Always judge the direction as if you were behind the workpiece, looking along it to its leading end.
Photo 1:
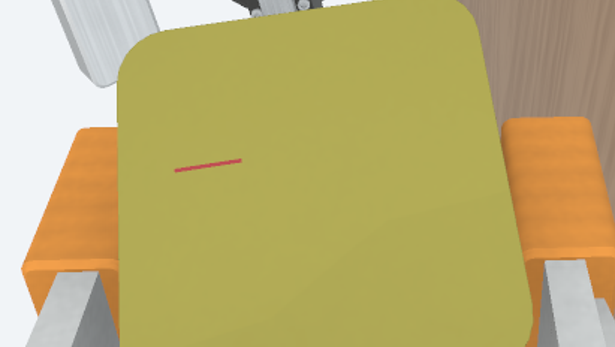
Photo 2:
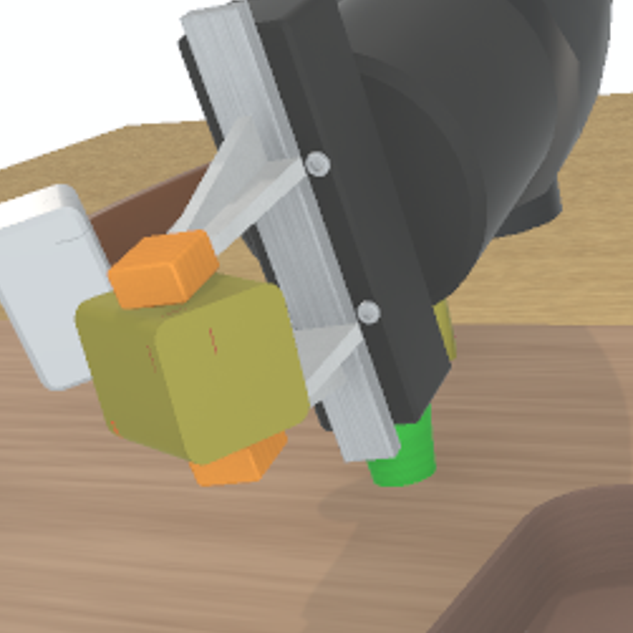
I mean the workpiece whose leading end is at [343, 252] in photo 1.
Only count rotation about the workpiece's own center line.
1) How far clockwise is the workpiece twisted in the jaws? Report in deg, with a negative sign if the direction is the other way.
-7.6

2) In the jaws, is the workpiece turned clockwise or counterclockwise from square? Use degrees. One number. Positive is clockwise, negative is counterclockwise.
-7.6
